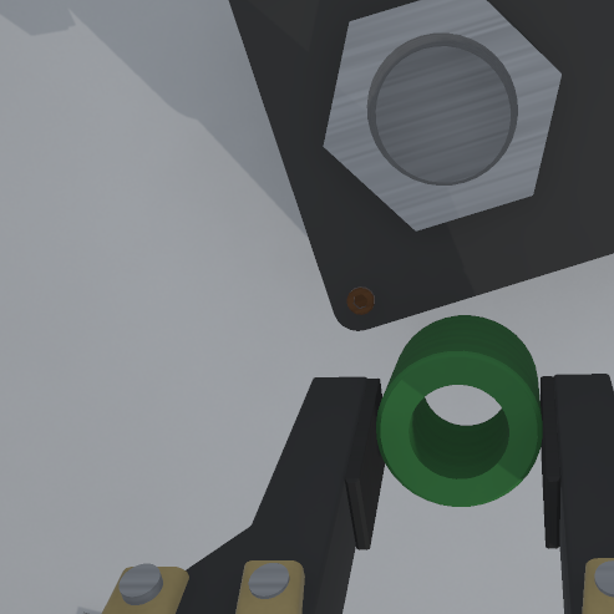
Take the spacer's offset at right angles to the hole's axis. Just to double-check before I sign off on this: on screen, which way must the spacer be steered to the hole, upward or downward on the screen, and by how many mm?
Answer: Upward, 48 mm
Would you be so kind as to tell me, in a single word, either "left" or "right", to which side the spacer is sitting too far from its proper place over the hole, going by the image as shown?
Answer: right
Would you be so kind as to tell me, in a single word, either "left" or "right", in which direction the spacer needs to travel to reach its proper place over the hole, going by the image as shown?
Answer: left
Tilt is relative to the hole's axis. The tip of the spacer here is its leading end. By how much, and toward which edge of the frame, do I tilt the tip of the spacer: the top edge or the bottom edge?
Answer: 4.6° toward the bottom edge
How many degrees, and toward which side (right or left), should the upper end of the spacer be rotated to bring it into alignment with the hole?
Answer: 4.2° to the right
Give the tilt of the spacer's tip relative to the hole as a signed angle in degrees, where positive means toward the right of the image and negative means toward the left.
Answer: +4.2°
